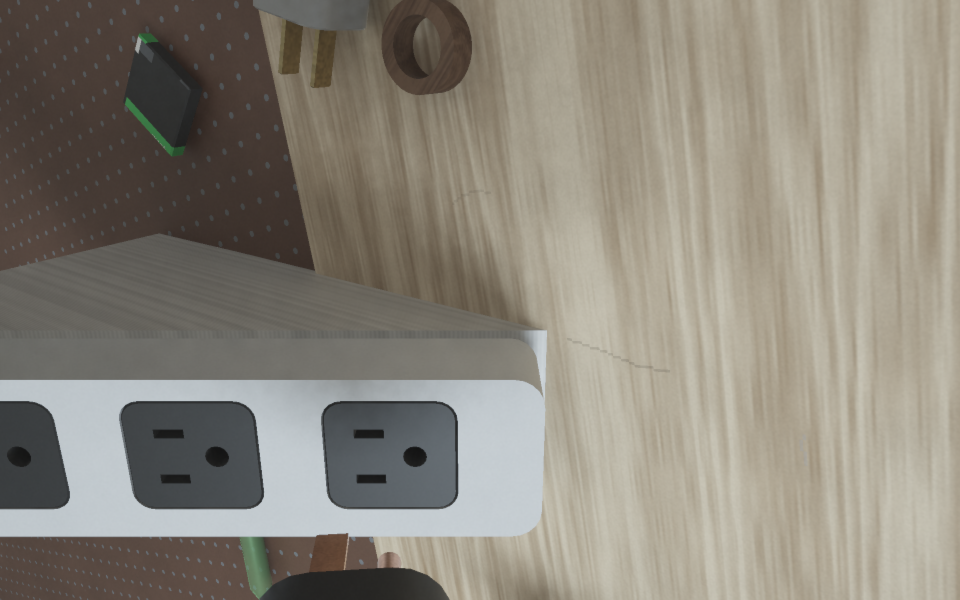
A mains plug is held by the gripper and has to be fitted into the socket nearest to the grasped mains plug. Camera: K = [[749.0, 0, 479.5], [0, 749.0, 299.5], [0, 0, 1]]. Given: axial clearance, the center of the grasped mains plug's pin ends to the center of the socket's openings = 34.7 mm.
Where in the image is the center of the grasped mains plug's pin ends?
[360, 562]

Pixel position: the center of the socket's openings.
[390, 456]

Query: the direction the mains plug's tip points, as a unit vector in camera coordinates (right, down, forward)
[-0.09, -0.26, 0.96]

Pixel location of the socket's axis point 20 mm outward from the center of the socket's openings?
[380, 505]

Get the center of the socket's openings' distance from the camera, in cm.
18.9 cm

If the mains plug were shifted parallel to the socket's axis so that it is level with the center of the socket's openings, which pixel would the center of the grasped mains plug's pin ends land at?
[381, 467]

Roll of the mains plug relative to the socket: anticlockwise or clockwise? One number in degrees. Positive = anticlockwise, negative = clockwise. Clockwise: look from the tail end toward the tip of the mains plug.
0

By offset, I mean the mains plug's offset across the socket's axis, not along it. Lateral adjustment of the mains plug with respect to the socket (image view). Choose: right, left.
Right

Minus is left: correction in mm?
2 mm

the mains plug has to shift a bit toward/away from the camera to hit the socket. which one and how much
toward, 4 mm

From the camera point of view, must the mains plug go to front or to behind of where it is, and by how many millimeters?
To front, 4 mm

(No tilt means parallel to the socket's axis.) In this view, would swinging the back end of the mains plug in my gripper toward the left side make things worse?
No

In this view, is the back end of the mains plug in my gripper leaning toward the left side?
No

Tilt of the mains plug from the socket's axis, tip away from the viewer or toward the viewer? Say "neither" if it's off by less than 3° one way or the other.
away

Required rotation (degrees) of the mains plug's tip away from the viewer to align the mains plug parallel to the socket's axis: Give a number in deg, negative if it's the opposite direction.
-6

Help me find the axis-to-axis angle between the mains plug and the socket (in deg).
7
